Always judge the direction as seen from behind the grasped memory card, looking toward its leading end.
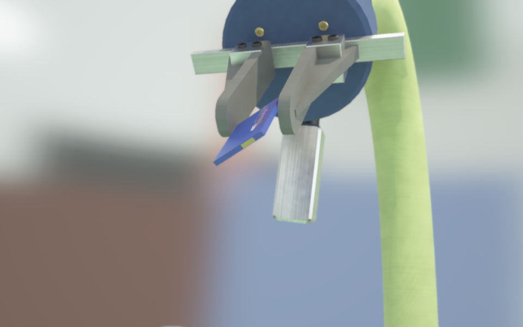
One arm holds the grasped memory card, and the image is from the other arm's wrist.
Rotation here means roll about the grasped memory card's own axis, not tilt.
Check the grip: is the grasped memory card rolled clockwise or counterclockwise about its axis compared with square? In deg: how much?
clockwise, 30°
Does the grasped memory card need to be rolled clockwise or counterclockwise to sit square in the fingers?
counterclockwise
